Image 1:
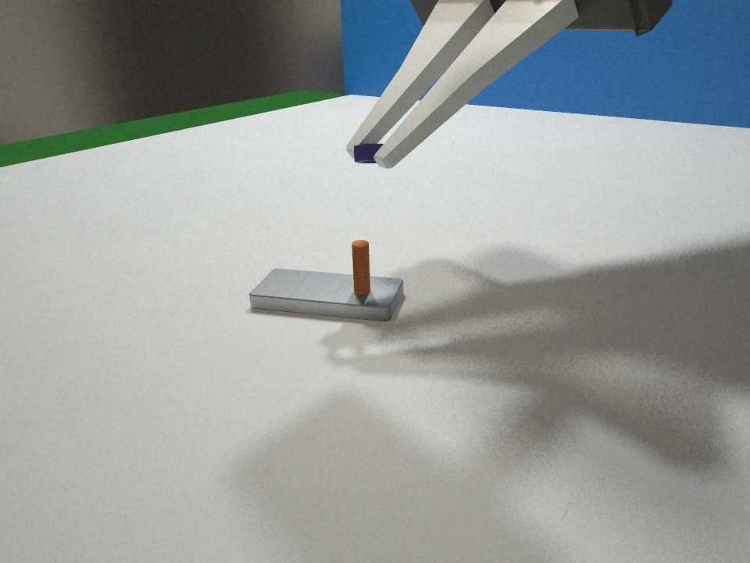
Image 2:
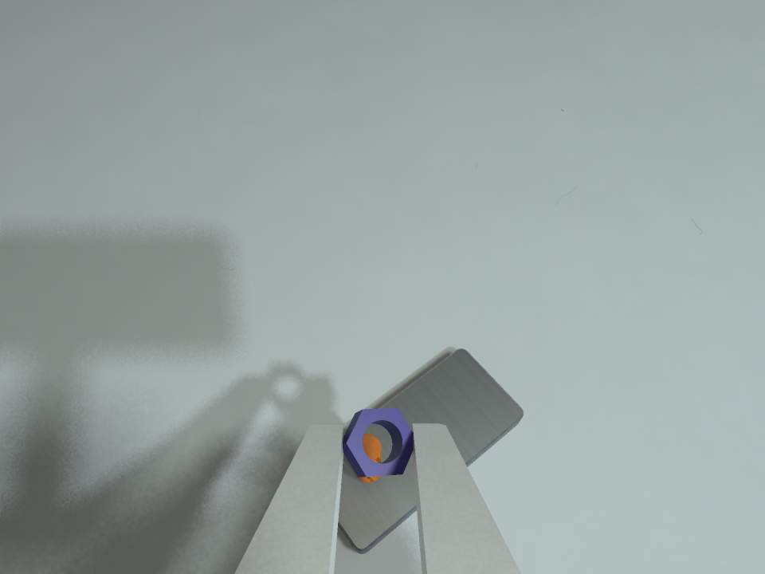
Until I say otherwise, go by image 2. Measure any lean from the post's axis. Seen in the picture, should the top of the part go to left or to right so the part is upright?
left

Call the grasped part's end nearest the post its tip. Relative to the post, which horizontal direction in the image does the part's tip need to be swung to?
Right

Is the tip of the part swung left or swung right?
It's swung left.

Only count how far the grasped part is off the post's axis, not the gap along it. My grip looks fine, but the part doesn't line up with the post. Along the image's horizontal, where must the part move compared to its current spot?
To the left of it.

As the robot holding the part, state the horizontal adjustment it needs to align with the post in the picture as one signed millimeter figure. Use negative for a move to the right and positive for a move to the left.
+2.2 mm

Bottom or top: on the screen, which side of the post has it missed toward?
bottom

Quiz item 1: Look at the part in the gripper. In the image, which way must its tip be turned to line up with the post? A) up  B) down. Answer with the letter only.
B

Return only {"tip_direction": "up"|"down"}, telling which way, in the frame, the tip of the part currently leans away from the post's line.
{"tip_direction": "up"}
